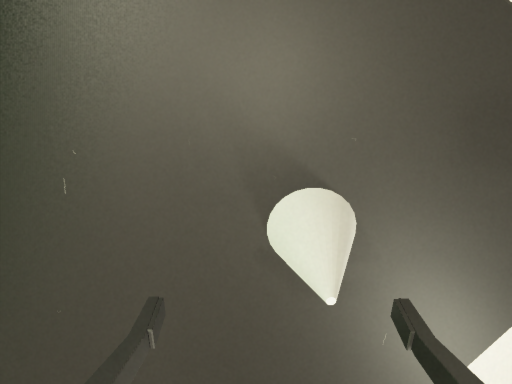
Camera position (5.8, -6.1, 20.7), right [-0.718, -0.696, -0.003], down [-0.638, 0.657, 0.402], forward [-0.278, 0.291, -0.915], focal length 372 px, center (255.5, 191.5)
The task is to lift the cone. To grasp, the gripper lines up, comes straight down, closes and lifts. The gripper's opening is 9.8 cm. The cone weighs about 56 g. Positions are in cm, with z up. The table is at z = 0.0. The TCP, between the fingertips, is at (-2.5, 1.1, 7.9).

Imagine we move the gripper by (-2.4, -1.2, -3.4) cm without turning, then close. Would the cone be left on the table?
No.

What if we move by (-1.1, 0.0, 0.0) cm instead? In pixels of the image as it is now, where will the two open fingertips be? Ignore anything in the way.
(184, 318) and (406, 320)

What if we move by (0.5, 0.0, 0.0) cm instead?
(155, 298) and (384, 300)

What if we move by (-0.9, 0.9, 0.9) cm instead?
(163, 342) and (394, 344)
